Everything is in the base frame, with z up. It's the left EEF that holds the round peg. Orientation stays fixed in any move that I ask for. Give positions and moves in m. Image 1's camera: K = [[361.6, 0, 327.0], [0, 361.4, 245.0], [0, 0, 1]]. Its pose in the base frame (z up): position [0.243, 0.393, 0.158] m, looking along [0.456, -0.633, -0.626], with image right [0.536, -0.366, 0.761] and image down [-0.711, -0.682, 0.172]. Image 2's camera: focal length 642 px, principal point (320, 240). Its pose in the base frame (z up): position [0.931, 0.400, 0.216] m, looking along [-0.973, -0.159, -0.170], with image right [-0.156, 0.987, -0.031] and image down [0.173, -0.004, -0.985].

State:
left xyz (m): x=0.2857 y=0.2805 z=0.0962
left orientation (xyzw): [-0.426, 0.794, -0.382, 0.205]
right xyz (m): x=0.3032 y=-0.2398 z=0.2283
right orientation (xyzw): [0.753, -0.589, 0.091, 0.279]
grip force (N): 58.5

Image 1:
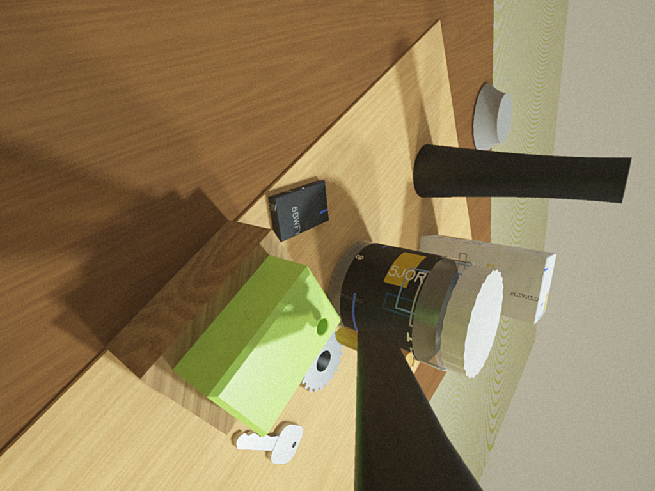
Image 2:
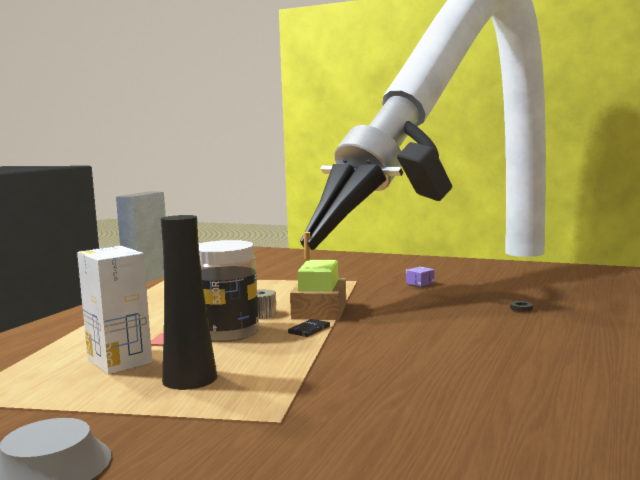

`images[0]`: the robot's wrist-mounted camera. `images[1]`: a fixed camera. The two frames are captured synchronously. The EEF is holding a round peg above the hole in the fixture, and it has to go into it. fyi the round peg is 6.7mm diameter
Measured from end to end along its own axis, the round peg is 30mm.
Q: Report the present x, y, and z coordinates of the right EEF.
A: x=0.3032 y=-0.2398 z=0.2283

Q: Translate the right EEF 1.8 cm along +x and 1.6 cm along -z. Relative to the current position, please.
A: x=0.0180 y=0.0000 z=-0.0160
